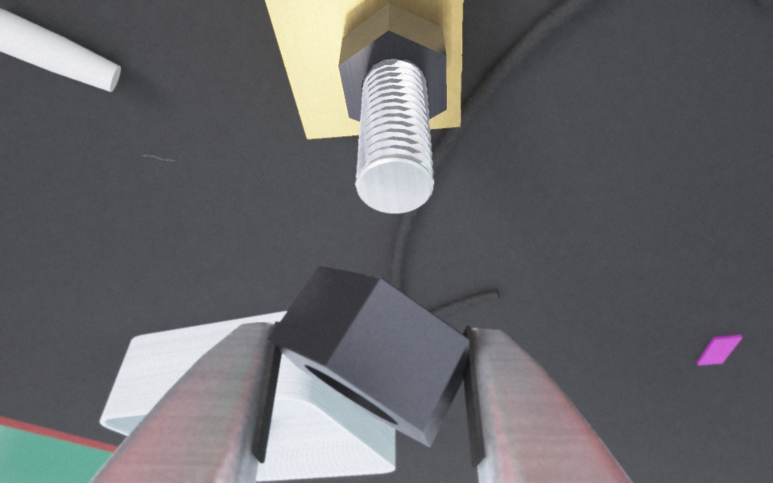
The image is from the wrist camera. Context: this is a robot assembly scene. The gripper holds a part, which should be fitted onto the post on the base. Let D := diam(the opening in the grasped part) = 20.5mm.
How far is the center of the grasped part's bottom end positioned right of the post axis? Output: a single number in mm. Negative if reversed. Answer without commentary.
0.0

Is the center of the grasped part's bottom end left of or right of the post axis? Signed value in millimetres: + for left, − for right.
0.0

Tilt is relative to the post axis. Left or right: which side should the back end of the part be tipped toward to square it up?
Right

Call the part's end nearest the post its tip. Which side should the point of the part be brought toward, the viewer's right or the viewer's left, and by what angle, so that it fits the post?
The viewer's left, 29.8°

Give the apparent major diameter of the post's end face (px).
72 px

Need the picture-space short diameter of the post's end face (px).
52 px

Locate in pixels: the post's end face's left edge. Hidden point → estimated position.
[358, 189]

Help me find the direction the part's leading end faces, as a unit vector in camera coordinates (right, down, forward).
[0.50, -0.77, 0.39]

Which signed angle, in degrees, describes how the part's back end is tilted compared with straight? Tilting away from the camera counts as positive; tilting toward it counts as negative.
+11.6°

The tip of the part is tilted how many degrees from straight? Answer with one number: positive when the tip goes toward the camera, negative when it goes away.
+11.6°

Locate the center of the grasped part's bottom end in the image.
[395, 318]

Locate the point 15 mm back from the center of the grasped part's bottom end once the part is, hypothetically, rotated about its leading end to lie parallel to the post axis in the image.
[395, 392]

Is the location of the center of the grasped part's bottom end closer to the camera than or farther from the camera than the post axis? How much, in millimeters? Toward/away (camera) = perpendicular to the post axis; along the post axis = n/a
0.0 mm

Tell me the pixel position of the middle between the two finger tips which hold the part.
[372, 331]

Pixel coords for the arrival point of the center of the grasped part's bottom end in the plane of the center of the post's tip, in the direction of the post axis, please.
[395, 189]

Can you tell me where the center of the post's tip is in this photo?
[395, 188]

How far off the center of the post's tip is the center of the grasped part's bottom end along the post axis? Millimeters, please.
36.5 mm
